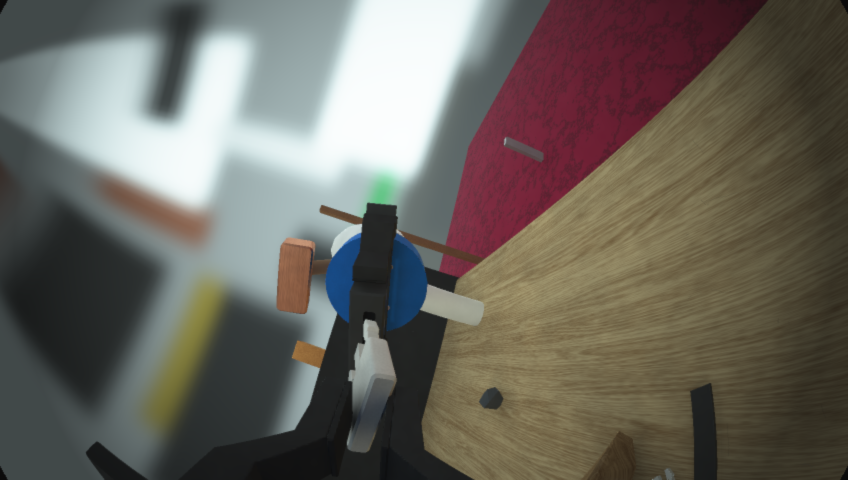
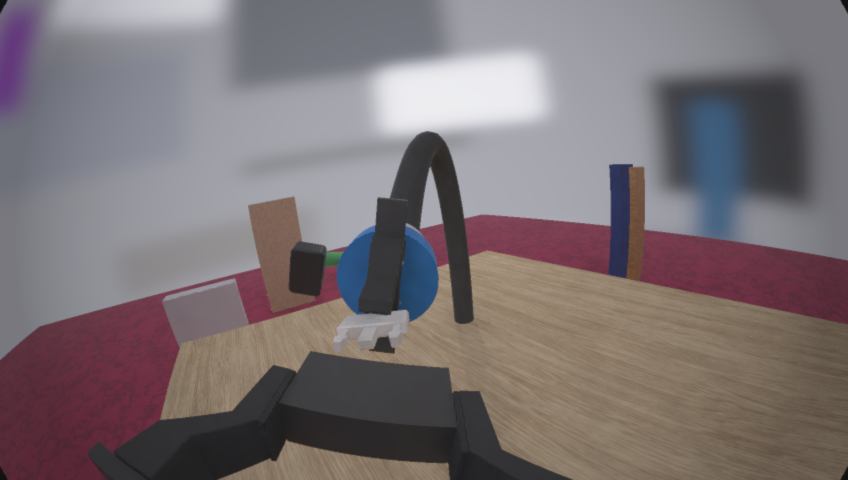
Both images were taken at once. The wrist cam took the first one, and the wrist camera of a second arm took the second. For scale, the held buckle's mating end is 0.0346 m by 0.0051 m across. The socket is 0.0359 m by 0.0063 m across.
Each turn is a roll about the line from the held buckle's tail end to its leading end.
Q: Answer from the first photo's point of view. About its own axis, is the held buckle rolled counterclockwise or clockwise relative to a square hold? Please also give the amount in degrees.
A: 13 degrees clockwise
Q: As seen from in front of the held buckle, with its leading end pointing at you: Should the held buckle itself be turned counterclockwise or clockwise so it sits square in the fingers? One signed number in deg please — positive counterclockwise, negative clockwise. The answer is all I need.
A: -13
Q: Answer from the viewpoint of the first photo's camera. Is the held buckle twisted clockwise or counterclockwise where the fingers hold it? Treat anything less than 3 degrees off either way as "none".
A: clockwise
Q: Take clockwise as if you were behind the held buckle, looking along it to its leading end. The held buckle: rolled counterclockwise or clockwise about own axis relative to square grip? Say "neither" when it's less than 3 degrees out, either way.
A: clockwise
